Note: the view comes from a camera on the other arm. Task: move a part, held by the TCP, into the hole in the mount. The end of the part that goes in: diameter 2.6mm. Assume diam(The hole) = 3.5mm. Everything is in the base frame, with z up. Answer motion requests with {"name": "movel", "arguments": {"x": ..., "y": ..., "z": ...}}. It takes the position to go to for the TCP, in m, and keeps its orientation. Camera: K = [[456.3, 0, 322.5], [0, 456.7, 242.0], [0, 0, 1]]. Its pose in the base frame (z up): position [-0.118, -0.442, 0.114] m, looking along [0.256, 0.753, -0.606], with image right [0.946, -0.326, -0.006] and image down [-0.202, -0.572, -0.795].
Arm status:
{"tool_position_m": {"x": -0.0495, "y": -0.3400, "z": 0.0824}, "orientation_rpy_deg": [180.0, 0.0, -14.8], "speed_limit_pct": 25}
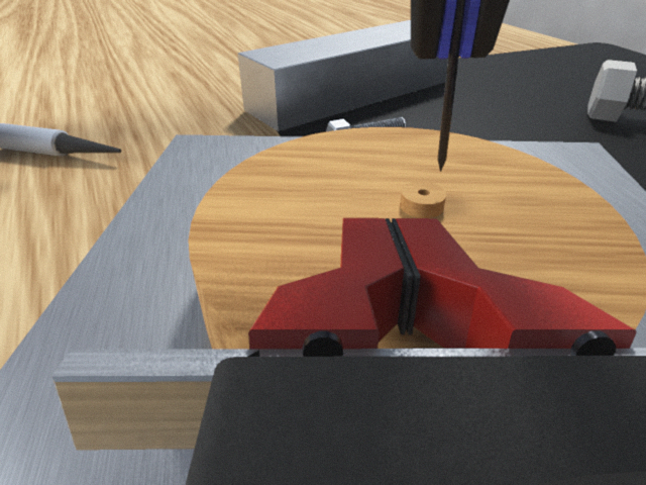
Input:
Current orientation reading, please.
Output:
[180.0, 0.0, -14.8]

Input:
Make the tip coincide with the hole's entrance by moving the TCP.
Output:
{"name": "movel", "arguments": {"x": -0.0538, "y": -0.3396, "z": 0.0760}}
